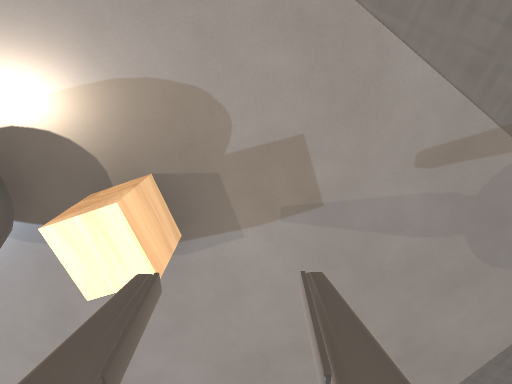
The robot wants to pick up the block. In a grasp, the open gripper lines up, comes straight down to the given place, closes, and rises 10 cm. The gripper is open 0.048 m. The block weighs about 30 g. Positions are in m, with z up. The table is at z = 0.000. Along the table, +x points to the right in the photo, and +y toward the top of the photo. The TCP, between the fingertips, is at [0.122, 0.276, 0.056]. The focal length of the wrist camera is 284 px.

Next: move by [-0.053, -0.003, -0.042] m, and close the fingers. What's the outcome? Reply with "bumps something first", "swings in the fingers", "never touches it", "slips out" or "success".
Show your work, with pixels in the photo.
Open fingertips: [80, 230] and [178, 228]
Their height above the table: 0.014 m
Way in: clear.
The fingers overlap it by 0.024 m from their tips.
Width at the pads: 0.038 m
Once gripped, the pads press on it about 15° from head-on.
Weight: about 30 g
Center of mass: [121, 232], 0.001 m horizontally from the middle of where it's gripped
The pads can hold that.
Answer: success

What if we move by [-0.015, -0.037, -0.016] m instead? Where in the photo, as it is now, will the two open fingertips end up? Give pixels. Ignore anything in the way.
[148, 327] and [256, 326]

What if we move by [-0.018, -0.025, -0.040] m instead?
[155, 270] and [249, 269]

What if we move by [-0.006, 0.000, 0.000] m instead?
[143, 281] and [282, 280]
